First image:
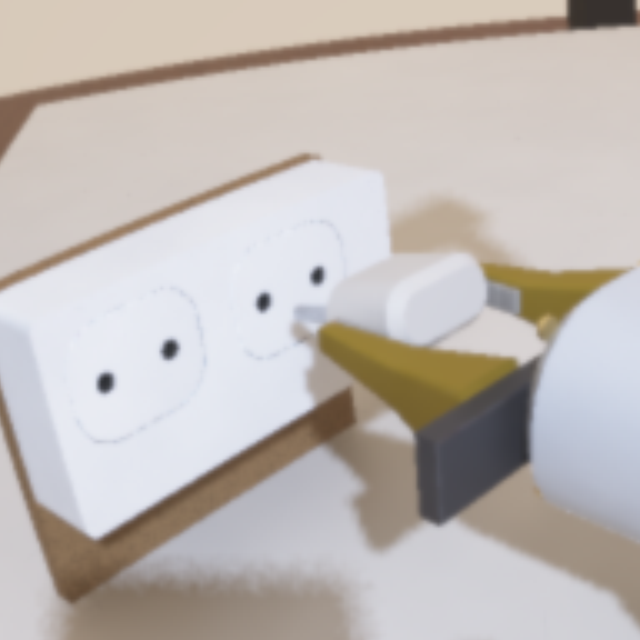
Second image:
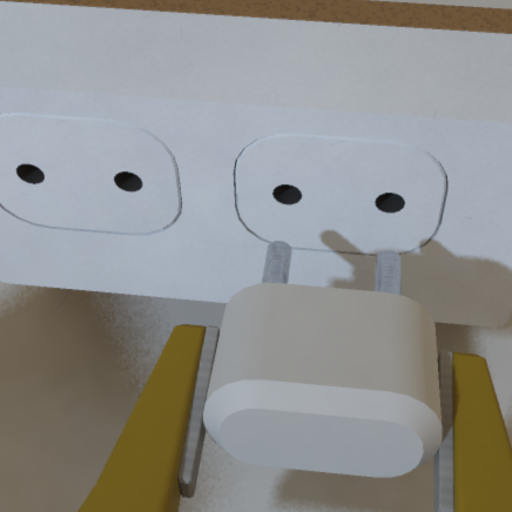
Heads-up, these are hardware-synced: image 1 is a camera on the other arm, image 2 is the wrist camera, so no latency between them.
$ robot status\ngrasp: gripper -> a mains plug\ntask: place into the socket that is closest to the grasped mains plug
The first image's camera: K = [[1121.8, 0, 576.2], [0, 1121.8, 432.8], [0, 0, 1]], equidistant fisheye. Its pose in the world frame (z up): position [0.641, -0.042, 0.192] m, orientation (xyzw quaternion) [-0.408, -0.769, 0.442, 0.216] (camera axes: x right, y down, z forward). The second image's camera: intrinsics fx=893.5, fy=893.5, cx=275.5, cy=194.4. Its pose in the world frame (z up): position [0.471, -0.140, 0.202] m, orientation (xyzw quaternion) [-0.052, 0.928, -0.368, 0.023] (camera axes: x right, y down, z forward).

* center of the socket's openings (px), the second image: (338, 198)
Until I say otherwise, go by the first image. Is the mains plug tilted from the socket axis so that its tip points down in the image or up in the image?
down
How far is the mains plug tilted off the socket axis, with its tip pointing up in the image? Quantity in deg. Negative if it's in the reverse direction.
-10
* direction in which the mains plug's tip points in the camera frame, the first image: [-0.81, -0.10, 0.58]
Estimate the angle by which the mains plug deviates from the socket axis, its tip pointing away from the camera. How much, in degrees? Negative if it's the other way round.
5
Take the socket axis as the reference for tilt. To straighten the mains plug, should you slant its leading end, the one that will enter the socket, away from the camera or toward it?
toward
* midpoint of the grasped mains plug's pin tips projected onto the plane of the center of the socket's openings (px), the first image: (291, 289)
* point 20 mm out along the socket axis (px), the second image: (330, 284)
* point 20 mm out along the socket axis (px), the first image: (344, 304)
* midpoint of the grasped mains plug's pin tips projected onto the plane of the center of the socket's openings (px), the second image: (338, 199)
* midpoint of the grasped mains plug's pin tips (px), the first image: (325, 299)
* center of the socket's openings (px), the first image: (291, 288)
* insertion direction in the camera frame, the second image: [0.11, -0.72, 0.68]
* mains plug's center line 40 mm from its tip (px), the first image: (442, 303)
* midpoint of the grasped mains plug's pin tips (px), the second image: (333, 253)
